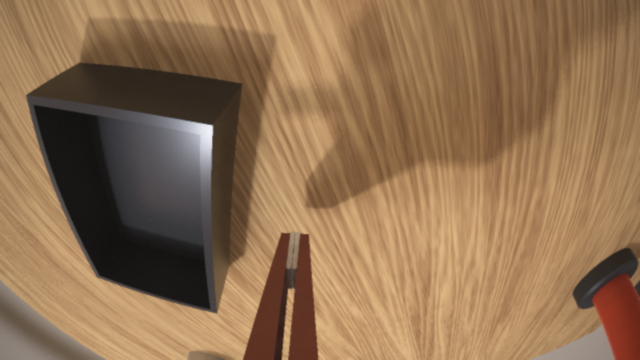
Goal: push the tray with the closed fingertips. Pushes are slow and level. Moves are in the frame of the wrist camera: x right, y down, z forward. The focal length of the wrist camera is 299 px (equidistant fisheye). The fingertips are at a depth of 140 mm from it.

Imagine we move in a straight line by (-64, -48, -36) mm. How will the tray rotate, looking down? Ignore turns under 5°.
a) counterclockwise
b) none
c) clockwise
a

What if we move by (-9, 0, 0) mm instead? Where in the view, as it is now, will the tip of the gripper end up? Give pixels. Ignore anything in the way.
(277, 242)

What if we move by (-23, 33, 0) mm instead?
(251, 304)

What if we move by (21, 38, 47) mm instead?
(335, 284)

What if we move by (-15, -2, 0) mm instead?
(265, 237)
